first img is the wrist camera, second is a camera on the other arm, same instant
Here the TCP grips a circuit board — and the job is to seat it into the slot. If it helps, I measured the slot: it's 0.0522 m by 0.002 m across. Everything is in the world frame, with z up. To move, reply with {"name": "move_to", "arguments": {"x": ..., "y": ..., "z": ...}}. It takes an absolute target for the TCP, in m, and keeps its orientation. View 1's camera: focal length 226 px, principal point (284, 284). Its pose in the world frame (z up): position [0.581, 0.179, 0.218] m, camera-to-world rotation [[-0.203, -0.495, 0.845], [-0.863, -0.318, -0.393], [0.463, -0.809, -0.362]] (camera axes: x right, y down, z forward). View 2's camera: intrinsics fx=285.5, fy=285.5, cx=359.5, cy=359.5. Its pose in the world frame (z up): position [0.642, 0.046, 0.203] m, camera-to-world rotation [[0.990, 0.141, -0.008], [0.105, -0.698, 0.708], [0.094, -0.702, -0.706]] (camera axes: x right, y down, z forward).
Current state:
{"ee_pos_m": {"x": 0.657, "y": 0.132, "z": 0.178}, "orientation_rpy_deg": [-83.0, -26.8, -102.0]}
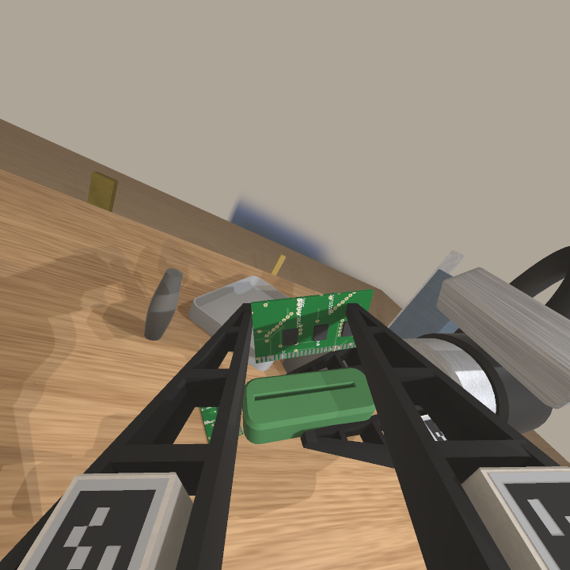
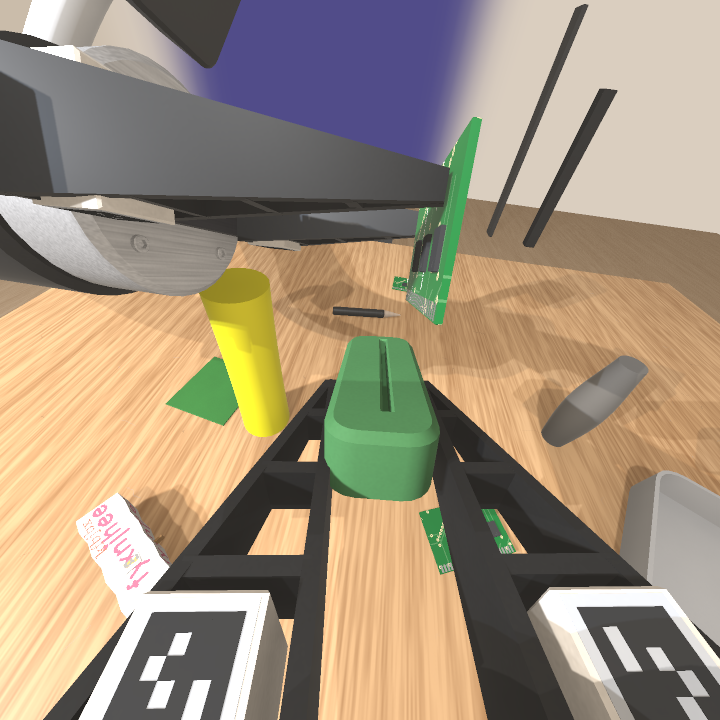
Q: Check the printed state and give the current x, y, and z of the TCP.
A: {"x": 0.657, "y": 0.132, "z": 0.178}
